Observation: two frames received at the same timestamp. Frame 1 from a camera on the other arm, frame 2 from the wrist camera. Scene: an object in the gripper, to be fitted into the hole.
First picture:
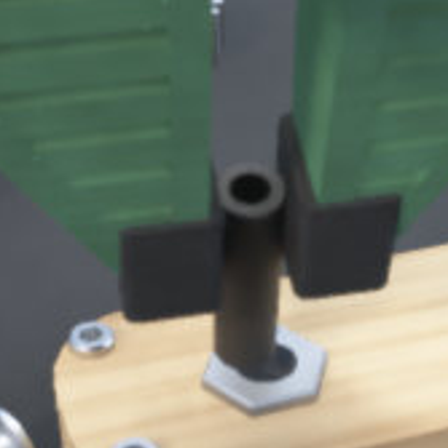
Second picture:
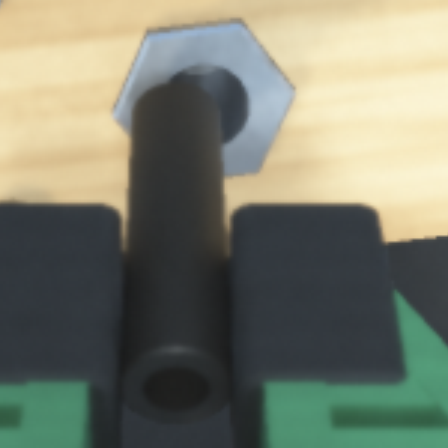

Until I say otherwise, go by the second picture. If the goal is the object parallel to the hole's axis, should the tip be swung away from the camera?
Yes
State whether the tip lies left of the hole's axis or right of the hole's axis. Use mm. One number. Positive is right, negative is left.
-2.3
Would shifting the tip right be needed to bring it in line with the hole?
Yes
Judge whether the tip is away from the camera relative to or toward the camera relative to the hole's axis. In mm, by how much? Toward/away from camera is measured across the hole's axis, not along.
0.3 mm toward
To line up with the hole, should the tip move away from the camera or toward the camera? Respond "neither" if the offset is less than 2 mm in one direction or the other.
neither
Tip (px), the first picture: (244, 344)
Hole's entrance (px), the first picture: (265, 361)
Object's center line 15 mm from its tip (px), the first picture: (247, 262)
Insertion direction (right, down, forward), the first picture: [-0.01, 0.81, 0.58]
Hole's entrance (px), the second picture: (204, 107)
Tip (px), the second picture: (176, 118)
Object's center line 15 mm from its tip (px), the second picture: (176, 254)
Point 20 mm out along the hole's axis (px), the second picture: (215, 214)
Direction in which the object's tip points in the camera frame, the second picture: [0.00, -0.57, 0.82]
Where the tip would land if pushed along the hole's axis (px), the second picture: (175, 105)
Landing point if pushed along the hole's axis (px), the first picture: (245, 363)
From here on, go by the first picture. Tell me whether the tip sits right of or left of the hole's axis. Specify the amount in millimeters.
2.3 mm left
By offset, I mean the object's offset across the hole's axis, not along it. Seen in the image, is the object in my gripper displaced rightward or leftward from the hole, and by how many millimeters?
Leftward, 2.3 mm
